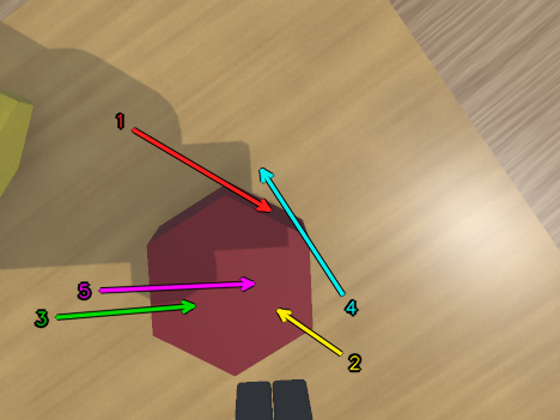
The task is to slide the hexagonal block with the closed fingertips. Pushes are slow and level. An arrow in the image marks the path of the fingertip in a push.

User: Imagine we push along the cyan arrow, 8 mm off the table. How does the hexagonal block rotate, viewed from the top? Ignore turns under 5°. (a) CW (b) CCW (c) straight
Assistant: b
